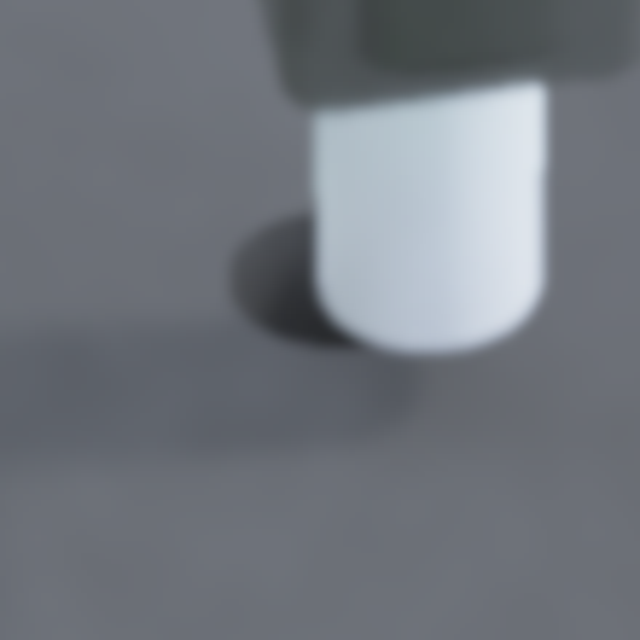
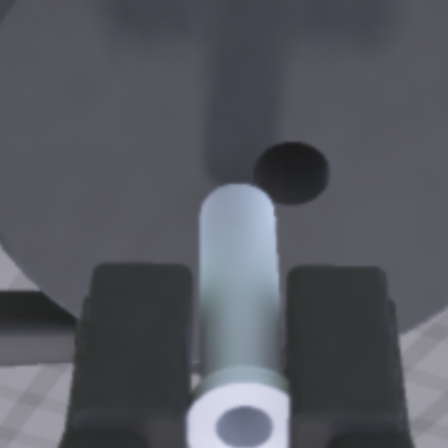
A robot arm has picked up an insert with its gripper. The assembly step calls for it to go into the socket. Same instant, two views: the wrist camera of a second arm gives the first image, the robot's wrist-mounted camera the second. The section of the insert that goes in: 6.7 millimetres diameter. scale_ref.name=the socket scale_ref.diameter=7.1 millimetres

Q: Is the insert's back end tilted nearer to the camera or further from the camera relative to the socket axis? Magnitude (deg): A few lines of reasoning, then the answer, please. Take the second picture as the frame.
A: If it were straight, the insert would be seen about 36° from end-on
It's seen about 34° from end-on
Its back end leans 36 - 34 = 2° nearer to the camera, so its leading end points further from the camera
=> 2° nearer

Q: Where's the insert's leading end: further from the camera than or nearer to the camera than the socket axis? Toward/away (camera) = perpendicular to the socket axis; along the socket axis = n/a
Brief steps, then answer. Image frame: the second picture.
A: The second picture: leading end at [237, 214], socket at [291, 174]
The first picture: leading end at [429, 280], socket at [335, 278]
Let g be the gap along the axis, d the offset away from the second picture's camera, and s the offset to the right in the second picture
s ≈ -5.0 mm
In the second picture it looks 3.5 mm out along the axis: 0.56 g + 0.82 d + 0.03 s = 3.5
In the first picture it looks 0.0 mm out along the axis: 0.77 g + 0.14 d + 0.62 s = 0.0
Solving: g = 3.7 mm, d = 1.9 mm
=> Further

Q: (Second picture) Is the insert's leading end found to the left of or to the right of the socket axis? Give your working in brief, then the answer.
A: Leading end at [237, 214], socket at [291, 174]
Gap along the axis ≈ 3.7 mm
Pushed straight in, it lands at [237, 191]
Its miss has a component of 54.2 px to the left
Scale that way ≈ 10.78 px/mm
Offset = 54.2 / 10.78 = 5.0 mm
=> Left

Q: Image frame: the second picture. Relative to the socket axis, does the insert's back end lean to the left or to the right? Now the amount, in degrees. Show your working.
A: Leading end at [237, 214]
20 mm back along its center line: [242, 351]
If it were straight, that would be at [235, 358]
The difference has a component of 6.3 px to the right
At about 12.26 px/mm, that's 6.3 / 12.26 = 0.5 mm
Its back end leans asin(0.5 / 20) = 1° that way, so its leading end points to the left
=> 1° right

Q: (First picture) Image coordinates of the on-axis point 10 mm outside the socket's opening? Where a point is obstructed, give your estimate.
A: [341, 26]

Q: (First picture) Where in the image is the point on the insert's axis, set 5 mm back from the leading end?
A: [428, 150]

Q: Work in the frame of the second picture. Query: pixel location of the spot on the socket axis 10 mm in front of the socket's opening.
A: [294, 239]

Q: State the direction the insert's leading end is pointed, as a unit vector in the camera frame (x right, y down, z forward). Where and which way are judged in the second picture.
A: [-0.03, -0.62, 0.78]

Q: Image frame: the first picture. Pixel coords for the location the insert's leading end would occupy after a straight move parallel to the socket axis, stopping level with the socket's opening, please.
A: [424, 370]
